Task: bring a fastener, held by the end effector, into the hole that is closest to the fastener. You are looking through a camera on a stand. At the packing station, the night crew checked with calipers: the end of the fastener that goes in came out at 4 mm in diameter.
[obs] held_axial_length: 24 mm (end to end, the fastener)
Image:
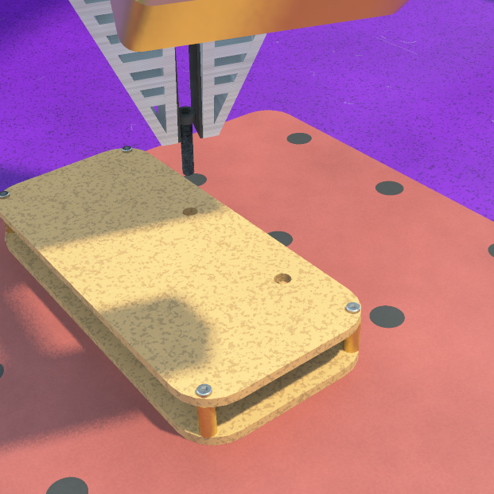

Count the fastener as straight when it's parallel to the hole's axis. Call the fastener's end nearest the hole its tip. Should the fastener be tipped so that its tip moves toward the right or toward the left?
Its tip should move toward the right.
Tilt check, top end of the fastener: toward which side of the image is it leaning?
Right
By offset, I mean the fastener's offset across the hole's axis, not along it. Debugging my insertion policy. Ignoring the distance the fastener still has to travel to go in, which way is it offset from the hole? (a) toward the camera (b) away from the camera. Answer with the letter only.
a
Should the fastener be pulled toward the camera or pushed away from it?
pushed
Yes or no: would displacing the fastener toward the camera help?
No
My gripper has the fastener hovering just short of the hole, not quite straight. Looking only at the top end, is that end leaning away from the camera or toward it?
Toward the camera.
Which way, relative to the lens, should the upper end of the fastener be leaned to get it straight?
Away from the lens
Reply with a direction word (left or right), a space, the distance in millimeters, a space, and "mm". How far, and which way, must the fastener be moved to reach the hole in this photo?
left 0.7 mm
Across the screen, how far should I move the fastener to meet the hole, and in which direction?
0.7 mm to the left
